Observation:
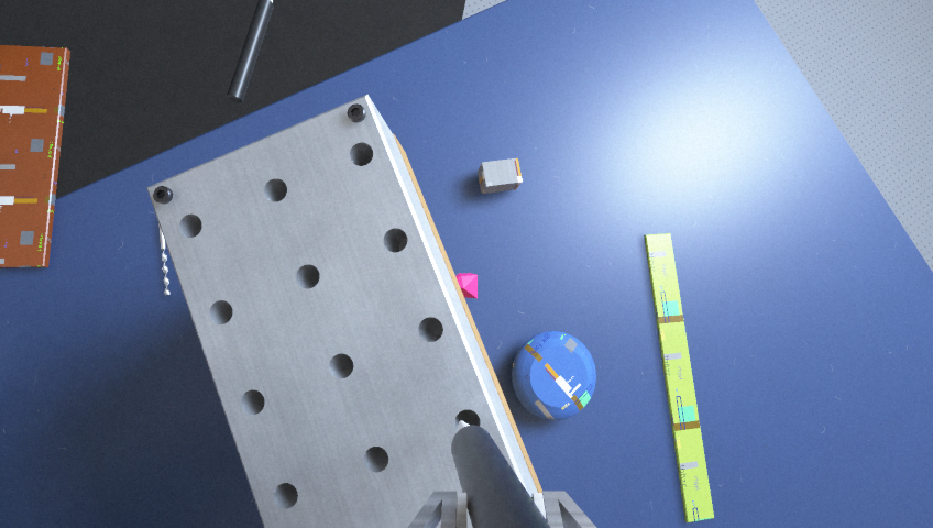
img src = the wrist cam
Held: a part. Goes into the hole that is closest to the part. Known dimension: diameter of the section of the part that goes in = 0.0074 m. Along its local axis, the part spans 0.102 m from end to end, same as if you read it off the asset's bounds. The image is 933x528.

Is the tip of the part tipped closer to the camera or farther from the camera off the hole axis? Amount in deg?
5.3 deg farther
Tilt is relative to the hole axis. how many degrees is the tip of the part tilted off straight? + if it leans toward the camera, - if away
-5.3°
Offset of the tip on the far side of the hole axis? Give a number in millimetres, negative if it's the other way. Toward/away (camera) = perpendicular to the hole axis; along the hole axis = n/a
-1.5
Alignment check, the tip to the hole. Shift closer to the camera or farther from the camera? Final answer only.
farther
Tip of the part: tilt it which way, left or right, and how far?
8.8° to the right
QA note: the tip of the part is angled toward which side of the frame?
Left
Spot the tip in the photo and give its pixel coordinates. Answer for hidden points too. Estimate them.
(461, 423)
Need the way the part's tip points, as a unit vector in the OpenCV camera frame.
[-0.12, 0.13, 0.98]
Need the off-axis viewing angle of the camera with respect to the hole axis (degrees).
15.5
